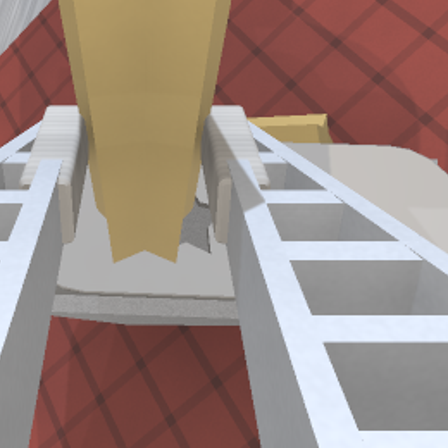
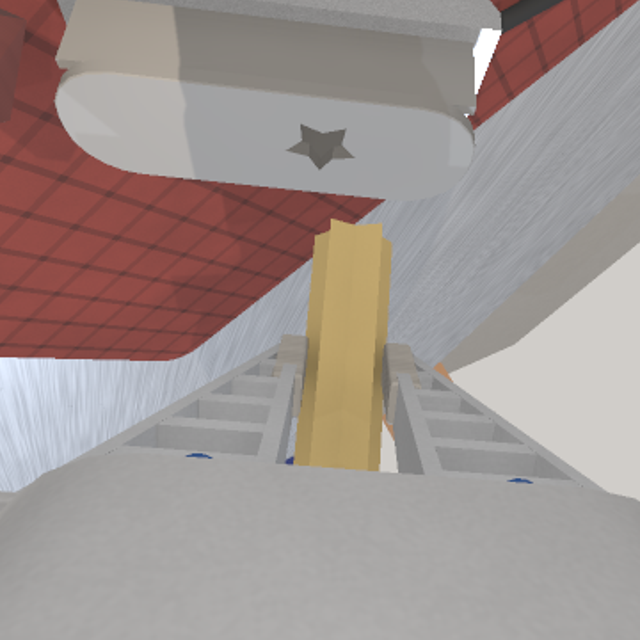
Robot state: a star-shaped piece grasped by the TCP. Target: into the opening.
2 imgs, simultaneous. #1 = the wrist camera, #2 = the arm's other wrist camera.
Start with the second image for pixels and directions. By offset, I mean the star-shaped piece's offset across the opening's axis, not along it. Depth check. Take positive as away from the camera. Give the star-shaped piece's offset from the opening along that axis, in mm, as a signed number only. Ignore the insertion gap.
-8.0

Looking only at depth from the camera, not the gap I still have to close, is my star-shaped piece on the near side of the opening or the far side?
It's on the near side.

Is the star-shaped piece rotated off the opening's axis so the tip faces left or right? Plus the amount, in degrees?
0°

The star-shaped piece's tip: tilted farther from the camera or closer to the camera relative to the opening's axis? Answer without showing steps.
Closer

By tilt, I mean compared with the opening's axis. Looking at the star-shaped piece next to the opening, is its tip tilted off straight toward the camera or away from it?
Its tip is tilted off toward the camera.

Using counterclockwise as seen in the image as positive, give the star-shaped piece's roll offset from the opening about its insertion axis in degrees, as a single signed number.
2

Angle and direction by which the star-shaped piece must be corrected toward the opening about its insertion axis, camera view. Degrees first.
2° clockwise
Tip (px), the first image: (144, 223)
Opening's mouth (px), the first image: (186, 219)
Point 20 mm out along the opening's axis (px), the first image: (191, 199)
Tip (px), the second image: (354, 234)
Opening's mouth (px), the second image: (321, 147)
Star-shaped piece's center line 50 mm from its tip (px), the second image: (338, 444)
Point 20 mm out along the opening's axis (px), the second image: (315, 207)
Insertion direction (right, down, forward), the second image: [0.06, -0.90, 0.42]
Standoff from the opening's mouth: 32.4 mm
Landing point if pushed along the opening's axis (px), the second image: (360, 130)
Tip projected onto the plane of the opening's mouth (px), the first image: (145, 251)
